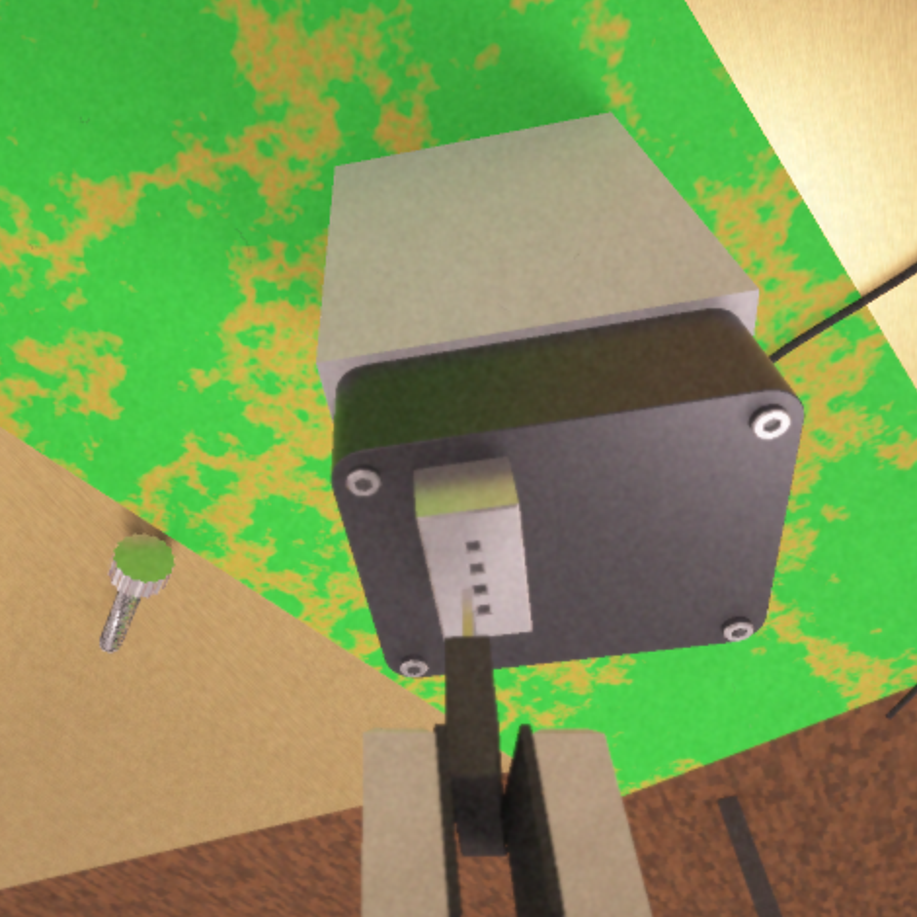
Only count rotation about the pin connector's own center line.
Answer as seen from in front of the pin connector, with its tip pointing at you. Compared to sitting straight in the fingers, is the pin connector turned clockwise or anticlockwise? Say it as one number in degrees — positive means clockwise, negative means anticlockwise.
10

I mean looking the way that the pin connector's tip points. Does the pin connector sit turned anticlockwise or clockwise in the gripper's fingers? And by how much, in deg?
Anticlockwise, 10°
